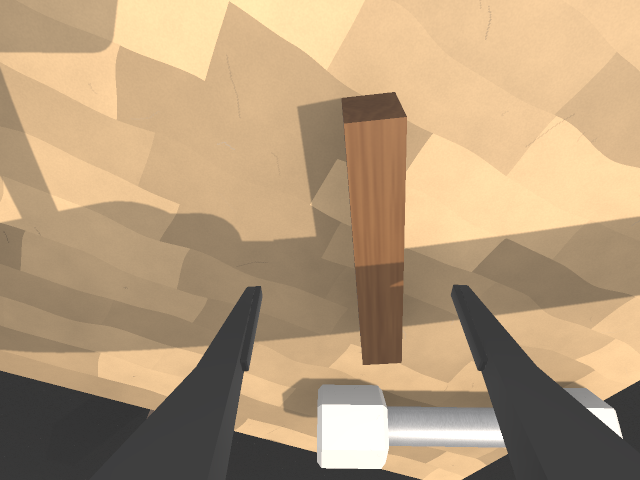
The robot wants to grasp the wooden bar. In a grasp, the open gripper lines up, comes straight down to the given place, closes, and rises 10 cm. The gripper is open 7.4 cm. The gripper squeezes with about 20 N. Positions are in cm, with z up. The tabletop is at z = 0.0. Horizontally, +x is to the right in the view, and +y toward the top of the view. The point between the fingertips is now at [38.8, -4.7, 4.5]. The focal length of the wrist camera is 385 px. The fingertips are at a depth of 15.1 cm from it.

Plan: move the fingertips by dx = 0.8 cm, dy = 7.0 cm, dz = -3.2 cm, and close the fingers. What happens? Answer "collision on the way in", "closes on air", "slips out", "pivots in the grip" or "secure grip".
closes on air

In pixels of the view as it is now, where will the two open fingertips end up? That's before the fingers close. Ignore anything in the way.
[278, 82] and [491, 78]

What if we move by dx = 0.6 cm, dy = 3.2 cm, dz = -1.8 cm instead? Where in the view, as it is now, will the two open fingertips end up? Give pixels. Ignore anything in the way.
[275, 198] and [471, 195]

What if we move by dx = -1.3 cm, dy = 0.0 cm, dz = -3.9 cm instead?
[246, 232] and [403, 230]
